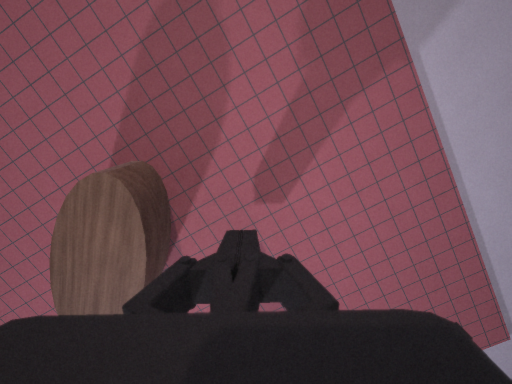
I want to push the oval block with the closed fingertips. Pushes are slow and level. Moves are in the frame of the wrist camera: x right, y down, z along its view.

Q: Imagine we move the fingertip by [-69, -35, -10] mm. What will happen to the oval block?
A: It slides, and turns counterclockwise by about 45° (seen from above).

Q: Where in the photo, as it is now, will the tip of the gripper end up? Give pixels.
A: [108, 179]

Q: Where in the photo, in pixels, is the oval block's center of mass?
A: [117, 254]
